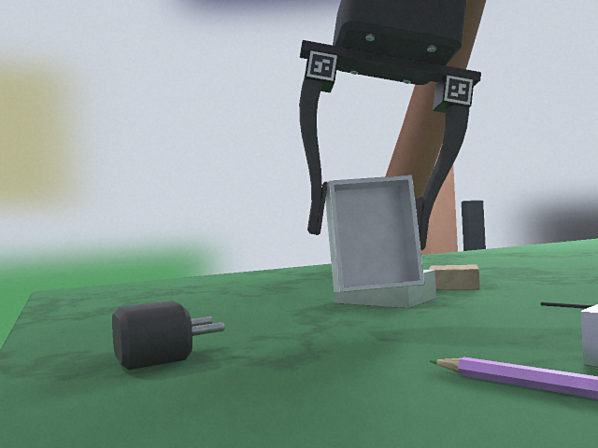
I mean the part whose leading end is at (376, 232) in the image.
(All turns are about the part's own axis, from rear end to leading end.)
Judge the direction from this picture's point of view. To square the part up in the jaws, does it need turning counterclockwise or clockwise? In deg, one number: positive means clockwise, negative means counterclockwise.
13
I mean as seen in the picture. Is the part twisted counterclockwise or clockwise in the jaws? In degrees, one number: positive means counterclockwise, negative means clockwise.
13
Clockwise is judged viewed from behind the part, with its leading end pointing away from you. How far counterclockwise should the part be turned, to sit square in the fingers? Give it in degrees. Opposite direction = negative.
13
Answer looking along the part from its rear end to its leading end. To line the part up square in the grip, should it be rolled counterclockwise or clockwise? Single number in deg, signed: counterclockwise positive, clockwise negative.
13
